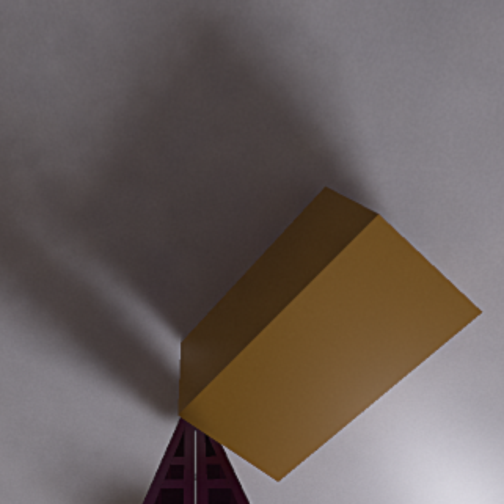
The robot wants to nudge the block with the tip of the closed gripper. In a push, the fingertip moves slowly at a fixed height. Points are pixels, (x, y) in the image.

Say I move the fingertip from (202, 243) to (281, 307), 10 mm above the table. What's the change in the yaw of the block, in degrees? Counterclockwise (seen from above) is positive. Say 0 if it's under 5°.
0
